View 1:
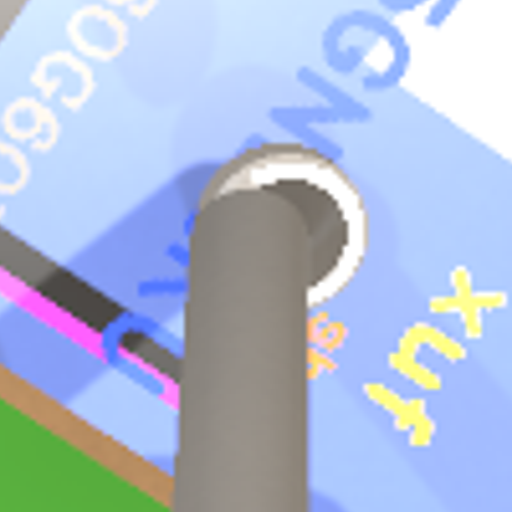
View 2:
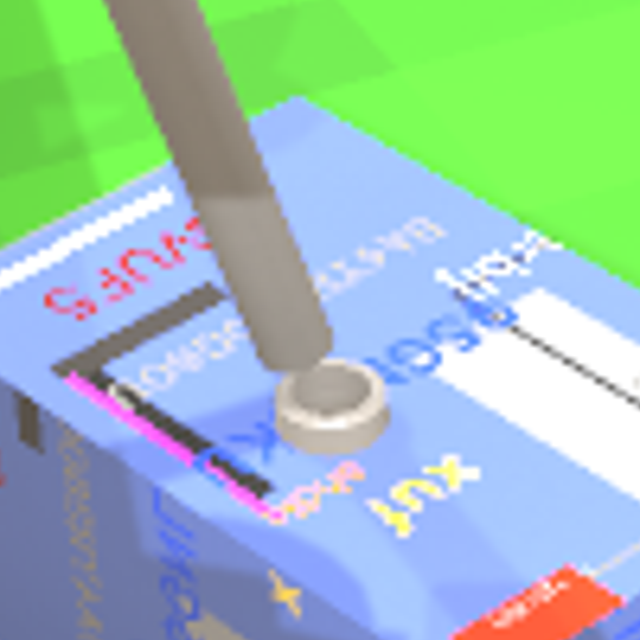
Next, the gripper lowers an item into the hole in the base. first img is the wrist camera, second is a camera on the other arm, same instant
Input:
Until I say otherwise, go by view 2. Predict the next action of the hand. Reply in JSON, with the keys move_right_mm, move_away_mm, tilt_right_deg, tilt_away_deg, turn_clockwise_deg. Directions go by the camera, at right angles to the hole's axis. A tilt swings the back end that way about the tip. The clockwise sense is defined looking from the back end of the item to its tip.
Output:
{"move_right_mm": 2.4, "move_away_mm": -1.4, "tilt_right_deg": 14, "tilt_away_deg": 10, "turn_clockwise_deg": 0}
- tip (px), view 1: (249, 241)
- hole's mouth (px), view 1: (288, 236)
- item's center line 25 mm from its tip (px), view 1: (240, 487)
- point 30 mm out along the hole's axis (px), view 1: (417, 399)
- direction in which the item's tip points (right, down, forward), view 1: [0.18, -0.48, 0.86]
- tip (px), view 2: (296, 345)
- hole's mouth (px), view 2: (330, 389)
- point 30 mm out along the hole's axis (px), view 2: (311, 55)
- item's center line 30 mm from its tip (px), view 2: (177, 65)
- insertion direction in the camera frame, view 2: [0.07, 0.79, 0.62]
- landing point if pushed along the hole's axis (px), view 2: (298, 381)
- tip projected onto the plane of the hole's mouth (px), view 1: (237, 225)
